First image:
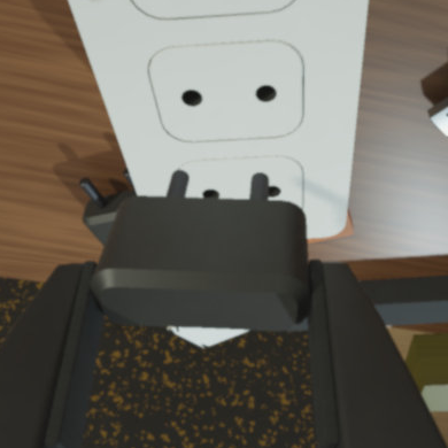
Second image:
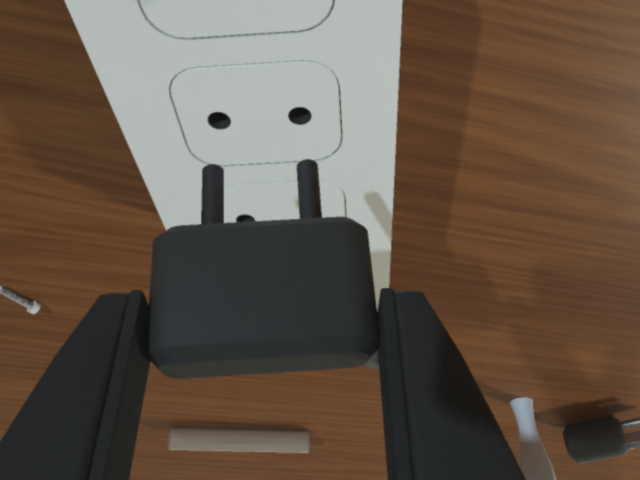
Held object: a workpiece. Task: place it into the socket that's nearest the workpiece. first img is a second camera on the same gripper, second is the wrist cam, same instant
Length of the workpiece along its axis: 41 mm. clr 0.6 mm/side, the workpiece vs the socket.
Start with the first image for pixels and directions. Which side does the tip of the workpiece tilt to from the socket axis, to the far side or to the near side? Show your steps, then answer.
If it were straight, the workpiece would be seen about 47° from end-on
It's seen about 36° from end-on
Its tail end leans 47 - 36 = 11° to the near side, so its tip points to the far side
Answer: Far side
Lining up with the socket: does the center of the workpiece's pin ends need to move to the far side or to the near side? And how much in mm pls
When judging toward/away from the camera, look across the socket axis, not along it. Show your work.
The first image: tip at (220, 177), socket at (228, 95)
The second image: tip at (260, 166), socket at (259, 118)
Let g be the gap along the axis, d the offset away from the first image's camera, and s the offset to the right in the first image
s ≈ -1.3 mm
In the first image it looks 19.0 mm out along the axis: 0.62 g + 0.79 d + 0.01 s = 19.0
In the second image it looks 9.4 mm out along the axis: 0.67 g - 0.74 d + 0.05 s = 9.4
Solving: g = 21.8 mm, d = 7.0 mm
Answer: 7.0 mm to the near side
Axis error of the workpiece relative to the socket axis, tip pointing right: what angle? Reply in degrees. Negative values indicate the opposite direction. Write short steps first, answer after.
Tip at (220, 177)
30 mm back along its center line: (205, 266)
If it were straight, that would be at (215, 284)
The difference has a component of 10.4 px left
At about 5.01 px/mm, that's 10.4 / 5.01 = 2.1 mm
Its tail end leans asin(2.1 / 30) = 4° that way, so its tip points right
Answer: 4
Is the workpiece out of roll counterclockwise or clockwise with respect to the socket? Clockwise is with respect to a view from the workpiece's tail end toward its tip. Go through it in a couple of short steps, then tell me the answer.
Across its tip, its midline runs from (172, 175) to (268, 178)
Matched to the socket, that would run from (172, 178) to (268, 175)
So it's rolled about 4° clockwise
Answer: Clockwise
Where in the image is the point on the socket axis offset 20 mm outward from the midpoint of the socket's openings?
(227, 150)
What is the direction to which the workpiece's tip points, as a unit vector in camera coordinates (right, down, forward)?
[0.05, -0.64, 0.77]
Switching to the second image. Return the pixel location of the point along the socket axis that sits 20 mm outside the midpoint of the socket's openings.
(254, 181)
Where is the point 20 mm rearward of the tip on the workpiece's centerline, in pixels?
(262, 255)
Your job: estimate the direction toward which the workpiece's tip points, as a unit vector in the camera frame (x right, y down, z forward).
[-0.07, -0.90, 0.44]
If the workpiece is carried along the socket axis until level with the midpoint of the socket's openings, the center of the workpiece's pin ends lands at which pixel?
(264, 95)
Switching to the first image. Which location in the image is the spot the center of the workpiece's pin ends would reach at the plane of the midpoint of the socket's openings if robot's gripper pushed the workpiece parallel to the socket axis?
(223, 116)
